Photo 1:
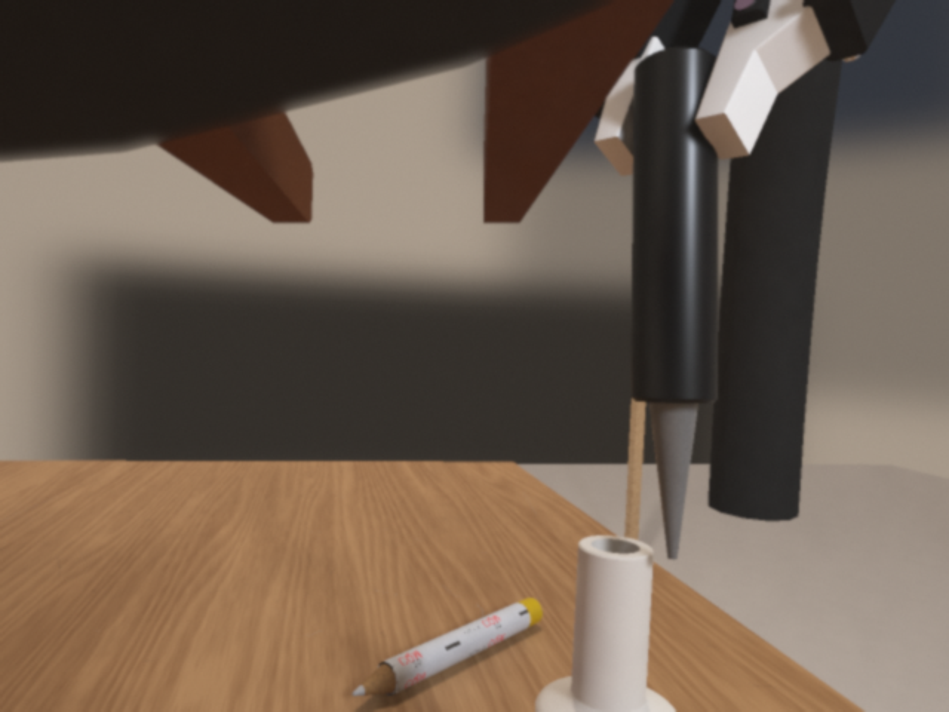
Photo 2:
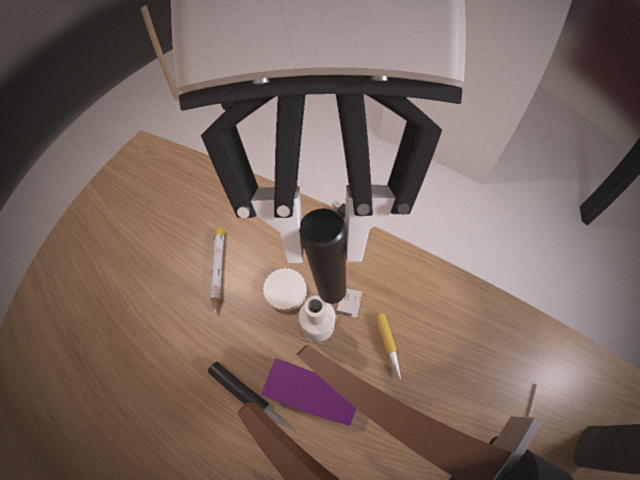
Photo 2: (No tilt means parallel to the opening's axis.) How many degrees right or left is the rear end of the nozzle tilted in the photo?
4° left.
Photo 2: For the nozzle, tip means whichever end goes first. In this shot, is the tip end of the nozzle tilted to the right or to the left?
It's tilted to the right.
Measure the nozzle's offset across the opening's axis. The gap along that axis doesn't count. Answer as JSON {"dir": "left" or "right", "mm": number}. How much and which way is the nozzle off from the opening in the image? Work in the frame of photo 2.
{"dir": "right", "mm": 14.7}
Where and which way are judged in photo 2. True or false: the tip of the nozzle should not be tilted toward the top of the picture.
False
